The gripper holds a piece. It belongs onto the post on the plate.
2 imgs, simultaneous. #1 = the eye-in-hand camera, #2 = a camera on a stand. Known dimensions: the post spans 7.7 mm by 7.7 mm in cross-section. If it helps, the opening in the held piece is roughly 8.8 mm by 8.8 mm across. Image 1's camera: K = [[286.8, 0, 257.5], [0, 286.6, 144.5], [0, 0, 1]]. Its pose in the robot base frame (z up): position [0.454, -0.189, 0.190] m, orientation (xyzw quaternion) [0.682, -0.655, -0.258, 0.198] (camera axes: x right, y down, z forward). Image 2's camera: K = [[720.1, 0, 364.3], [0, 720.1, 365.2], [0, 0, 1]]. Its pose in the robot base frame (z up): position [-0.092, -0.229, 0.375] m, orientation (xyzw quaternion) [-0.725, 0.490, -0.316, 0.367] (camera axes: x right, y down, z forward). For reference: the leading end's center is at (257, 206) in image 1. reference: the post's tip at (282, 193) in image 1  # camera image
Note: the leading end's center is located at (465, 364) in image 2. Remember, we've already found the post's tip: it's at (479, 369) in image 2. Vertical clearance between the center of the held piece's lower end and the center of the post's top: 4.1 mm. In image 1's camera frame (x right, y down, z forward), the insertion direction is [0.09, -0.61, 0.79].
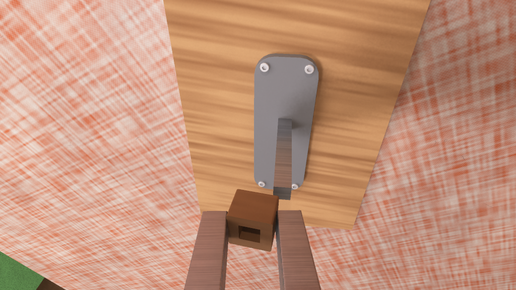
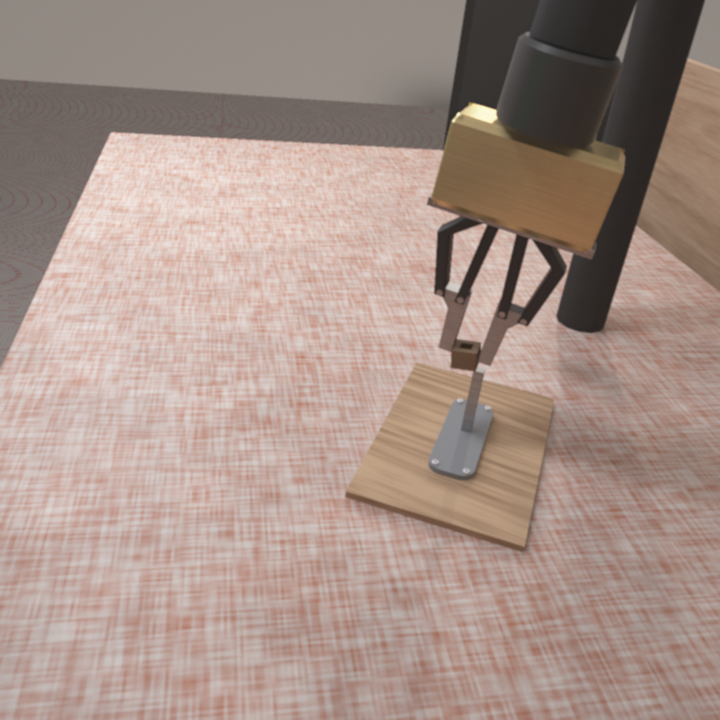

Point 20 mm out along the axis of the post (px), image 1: (280, 232)
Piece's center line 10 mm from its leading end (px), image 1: (252, 224)
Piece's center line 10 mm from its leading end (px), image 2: (466, 351)
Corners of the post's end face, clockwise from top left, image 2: (475, 365), (485, 367), (483, 373), (473, 370)
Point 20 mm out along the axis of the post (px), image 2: (484, 345)
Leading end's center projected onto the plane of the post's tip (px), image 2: (464, 368)
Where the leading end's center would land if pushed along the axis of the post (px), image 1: (258, 199)
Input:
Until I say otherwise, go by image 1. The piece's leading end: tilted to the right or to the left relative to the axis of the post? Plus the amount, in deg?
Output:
Right, 7.5°
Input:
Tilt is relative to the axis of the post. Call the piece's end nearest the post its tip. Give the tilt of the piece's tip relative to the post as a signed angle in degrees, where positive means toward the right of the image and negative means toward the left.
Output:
+7.5°
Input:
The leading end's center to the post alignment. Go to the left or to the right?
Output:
Right
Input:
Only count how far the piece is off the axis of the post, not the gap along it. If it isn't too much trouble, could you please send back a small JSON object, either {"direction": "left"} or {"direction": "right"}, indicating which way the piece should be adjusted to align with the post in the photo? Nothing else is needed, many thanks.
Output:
{"direction": "right"}
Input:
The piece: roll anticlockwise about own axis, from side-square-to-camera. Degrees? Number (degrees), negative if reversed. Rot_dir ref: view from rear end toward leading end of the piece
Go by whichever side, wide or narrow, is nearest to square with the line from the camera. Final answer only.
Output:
10.4
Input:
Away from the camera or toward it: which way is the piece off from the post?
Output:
away
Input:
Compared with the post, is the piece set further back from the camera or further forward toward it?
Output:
Further back
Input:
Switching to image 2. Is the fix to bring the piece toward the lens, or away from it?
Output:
Away from the lens, 3.9 mm.
